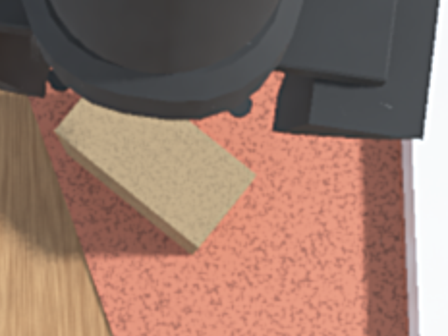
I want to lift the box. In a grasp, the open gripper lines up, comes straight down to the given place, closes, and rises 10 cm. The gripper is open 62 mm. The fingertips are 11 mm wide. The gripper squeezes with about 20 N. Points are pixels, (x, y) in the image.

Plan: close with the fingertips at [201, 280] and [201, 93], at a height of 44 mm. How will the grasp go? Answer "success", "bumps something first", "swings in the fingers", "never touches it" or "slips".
success
